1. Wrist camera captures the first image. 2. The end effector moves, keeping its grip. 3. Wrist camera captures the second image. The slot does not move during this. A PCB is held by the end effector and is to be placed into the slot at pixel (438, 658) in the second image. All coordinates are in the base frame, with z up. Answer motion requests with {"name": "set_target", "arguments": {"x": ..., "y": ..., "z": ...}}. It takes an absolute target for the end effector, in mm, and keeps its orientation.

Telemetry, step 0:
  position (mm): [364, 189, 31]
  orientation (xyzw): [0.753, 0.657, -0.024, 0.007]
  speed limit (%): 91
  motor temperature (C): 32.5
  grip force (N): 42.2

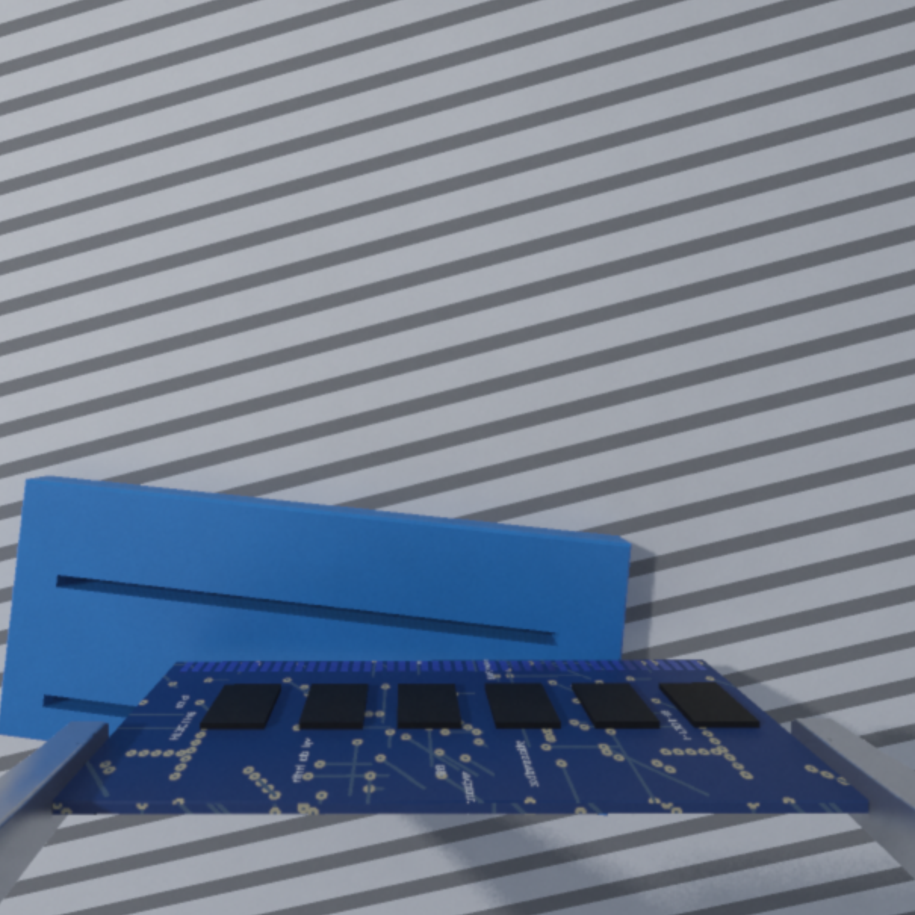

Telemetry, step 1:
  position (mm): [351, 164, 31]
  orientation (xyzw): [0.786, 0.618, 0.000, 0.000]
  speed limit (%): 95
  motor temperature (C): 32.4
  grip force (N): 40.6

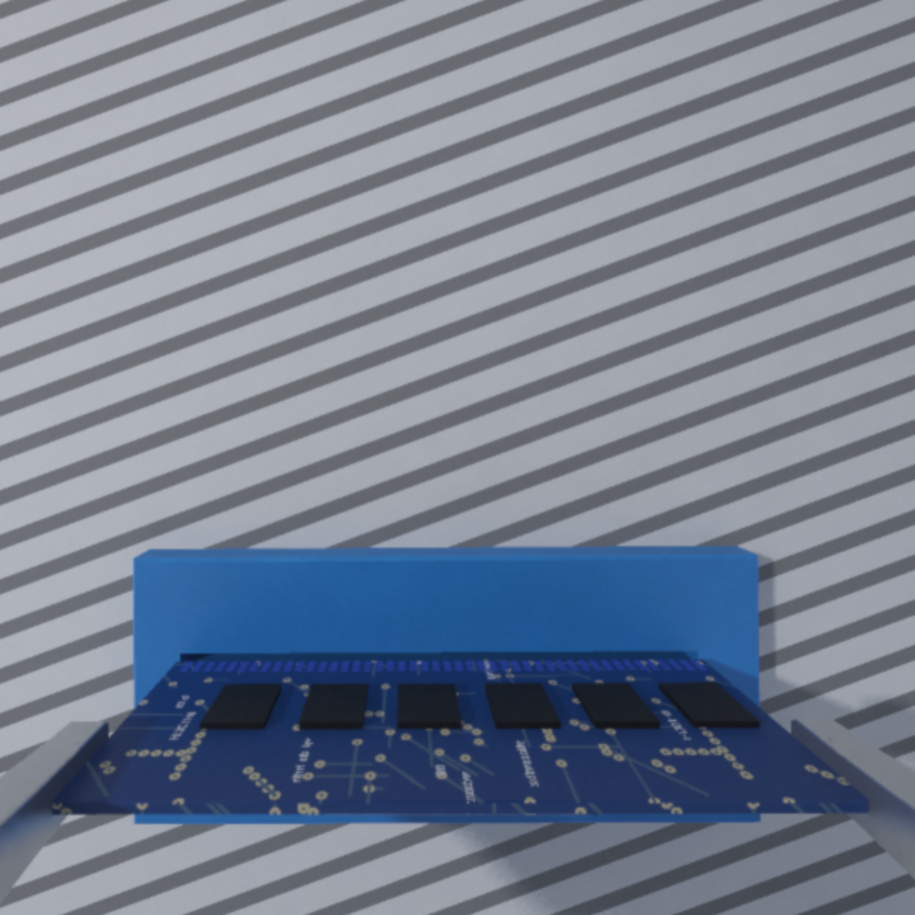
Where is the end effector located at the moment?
[351, 164, 31]
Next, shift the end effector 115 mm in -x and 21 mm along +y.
{"name": "set_target", "arguments": {"x": 236, "y": 185, "z": 31}}
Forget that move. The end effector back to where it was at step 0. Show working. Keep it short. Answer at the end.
Now at [351, 164, 31]
Move by [13, 25, 0]
x: 351 + 13 = 364
y: 164 + 25 = 189
z: 31 + 0 = 31
=> {"name": "set_target", "arguments": {"x": 364, "y": 189, "z": 31}}
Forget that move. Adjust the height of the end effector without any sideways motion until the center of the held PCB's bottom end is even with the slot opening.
{"name": "set_target", "arguments": {"x": 351, "y": 164, "z": 29}}
